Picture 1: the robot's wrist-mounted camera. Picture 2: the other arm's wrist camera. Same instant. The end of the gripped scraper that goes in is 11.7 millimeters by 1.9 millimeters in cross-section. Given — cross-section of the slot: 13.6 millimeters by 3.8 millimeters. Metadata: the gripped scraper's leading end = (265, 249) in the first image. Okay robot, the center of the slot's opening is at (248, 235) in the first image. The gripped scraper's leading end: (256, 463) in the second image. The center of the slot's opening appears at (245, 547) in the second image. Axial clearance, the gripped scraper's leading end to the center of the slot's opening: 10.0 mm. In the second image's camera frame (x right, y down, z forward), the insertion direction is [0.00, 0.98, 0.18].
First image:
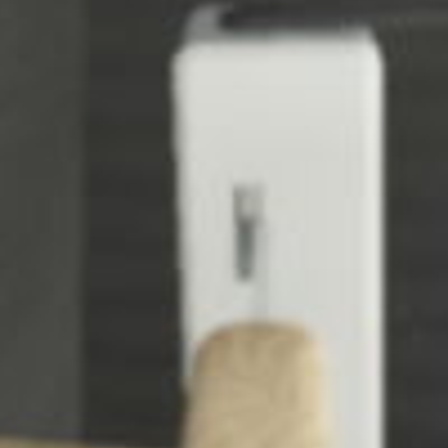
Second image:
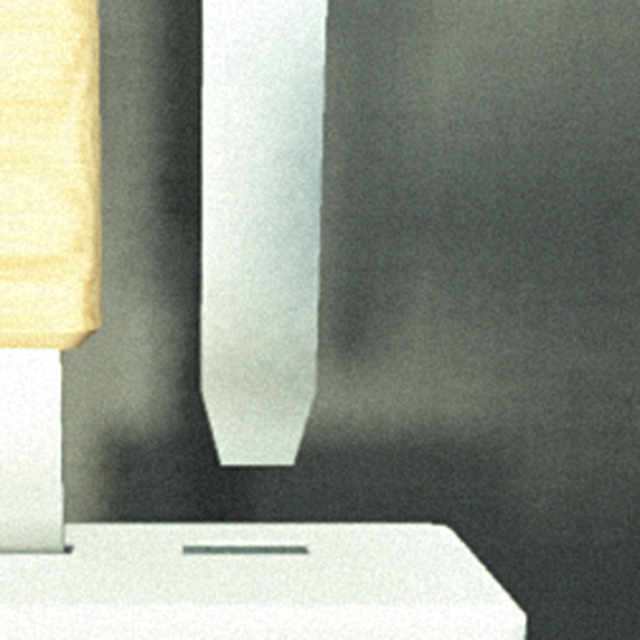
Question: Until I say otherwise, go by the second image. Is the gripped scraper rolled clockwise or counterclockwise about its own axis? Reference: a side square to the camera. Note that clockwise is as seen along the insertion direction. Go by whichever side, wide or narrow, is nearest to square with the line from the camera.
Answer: counterclockwise

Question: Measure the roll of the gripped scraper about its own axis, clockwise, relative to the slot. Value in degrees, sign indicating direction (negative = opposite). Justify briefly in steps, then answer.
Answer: Across its tip, its midline runs from (221, 463) to (292, 464)
Matched to the slot, that would run from (221, 463) to (292, 464)
So it's rolled about 0°
Answer: 0

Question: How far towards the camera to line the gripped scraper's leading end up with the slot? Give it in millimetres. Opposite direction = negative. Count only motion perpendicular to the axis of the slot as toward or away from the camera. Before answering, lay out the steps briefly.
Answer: The second image: tip at (256, 463), slot at (245, 547)
The first image: tip at (265, 249), slot at (248, 235)
Let g be the gap along the axis, d the offset away from the second image's camera, and s the offset to the right in the second image
s ≈ 1.1 mm
In the second image it looks 8.7 mm out along the axis: 0.94 g + 0.34 d = 8.7
In the first image it looks 2.2 mm across the axis (right is positive): -1.0 d = 2.2
Solving: g = 10.1 mm, d = -2.2 mm
Answer: -2.2
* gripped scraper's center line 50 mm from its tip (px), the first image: (261, 391)
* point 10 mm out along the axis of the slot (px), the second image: (246, 458)
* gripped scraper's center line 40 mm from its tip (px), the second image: (263, 67)
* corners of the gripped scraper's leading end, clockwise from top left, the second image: (221, 462), (291, 462), (292, 465), (221, 465)
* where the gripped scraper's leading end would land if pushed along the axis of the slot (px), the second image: (255, 554)
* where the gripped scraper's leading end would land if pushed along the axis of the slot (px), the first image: (265, 228)
